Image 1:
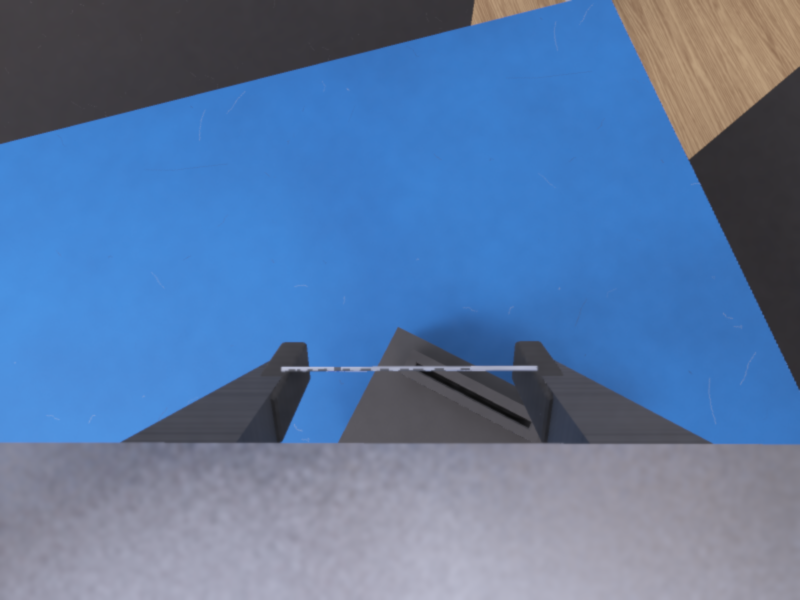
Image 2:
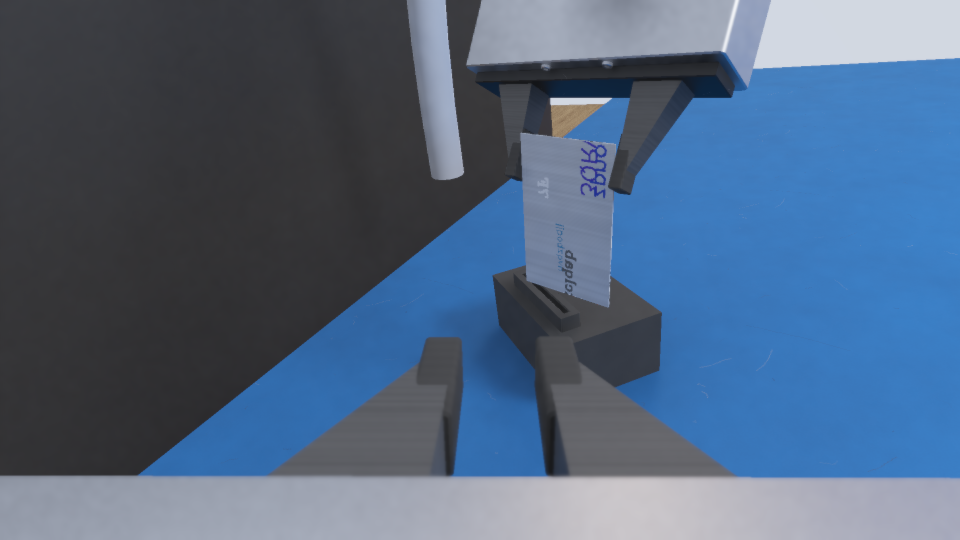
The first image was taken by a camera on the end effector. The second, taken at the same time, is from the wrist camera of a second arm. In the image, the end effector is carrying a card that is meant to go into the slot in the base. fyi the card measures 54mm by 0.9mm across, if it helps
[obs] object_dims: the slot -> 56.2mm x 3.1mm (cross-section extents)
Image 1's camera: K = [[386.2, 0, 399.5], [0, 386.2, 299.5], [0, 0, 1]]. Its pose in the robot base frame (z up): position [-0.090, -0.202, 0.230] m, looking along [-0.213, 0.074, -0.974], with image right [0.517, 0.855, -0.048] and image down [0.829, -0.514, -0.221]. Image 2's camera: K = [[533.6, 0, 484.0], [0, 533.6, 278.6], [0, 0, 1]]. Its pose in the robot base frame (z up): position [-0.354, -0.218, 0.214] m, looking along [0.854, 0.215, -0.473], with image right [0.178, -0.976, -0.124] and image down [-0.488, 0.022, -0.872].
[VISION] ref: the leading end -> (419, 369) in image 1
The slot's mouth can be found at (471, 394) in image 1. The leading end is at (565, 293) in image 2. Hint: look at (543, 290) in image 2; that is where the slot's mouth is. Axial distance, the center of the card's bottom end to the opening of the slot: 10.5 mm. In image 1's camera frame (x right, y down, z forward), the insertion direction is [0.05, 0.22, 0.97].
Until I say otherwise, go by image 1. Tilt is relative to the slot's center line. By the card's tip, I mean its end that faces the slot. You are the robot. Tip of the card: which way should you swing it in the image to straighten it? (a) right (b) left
b
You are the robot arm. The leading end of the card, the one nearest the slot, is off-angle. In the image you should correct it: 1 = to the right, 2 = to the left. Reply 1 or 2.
2
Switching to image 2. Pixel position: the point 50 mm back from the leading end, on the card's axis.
(565, 208)
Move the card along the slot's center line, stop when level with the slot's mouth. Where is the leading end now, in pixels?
(566, 309)
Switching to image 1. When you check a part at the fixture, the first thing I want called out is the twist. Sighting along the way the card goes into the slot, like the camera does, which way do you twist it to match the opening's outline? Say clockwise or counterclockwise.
clockwise
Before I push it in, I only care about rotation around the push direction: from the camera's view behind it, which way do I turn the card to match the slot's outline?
Clockwise
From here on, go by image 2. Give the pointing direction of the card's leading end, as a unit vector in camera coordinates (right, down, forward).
[0.07, 0.88, 0.47]
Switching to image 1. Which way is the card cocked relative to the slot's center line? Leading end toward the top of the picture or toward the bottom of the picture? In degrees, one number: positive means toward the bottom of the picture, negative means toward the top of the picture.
-2
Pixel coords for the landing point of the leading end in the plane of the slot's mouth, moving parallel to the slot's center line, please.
(419, 370)
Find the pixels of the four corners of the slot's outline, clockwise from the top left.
(417, 362), (532, 421), (529, 428), (414, 368)
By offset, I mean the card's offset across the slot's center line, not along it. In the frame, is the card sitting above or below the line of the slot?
Above
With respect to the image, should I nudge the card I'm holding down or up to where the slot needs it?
down
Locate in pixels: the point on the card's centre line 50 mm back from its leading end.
(413, 369)
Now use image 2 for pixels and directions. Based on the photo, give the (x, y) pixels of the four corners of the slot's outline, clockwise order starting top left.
(522, 273), (526, 271), (568, 311), (564, 312)
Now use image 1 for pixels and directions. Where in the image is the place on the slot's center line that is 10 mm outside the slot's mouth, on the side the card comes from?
(475, 395)
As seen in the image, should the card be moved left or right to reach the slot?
Right
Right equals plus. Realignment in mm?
23.4 mm
